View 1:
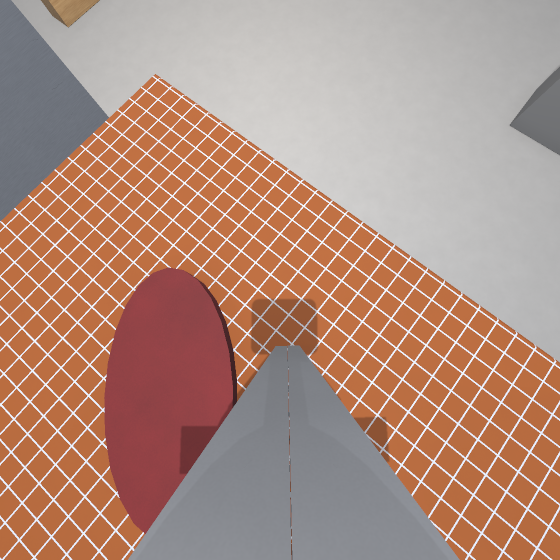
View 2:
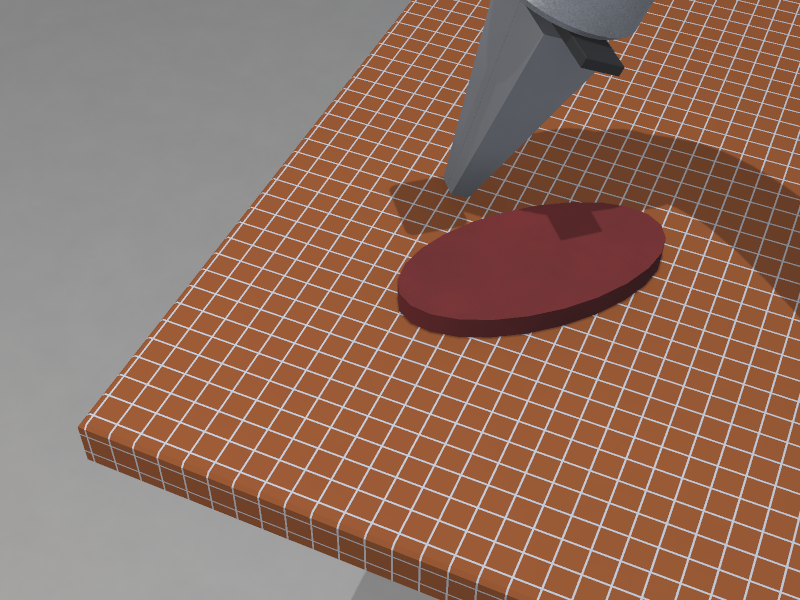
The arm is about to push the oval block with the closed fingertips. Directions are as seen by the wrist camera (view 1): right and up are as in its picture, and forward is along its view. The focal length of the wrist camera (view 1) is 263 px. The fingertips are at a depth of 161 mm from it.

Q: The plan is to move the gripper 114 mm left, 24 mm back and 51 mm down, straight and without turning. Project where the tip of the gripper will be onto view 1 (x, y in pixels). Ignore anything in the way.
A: (69, 465)

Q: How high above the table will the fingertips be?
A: 23 mm

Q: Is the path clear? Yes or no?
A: No

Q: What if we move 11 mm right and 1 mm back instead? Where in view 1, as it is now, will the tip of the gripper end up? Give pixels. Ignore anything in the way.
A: (305, 353)

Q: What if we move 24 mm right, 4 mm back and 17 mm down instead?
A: (328, 384)
